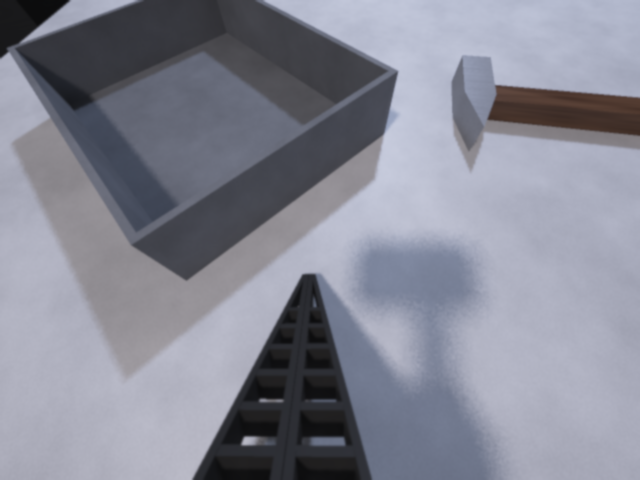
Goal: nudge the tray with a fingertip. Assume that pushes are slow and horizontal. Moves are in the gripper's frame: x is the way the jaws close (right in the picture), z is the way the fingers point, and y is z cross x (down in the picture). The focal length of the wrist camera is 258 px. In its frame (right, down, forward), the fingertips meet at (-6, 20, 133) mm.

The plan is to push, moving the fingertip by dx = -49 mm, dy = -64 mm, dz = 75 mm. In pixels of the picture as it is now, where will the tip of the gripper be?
(241, 145)

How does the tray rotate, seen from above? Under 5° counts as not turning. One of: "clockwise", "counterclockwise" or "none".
none
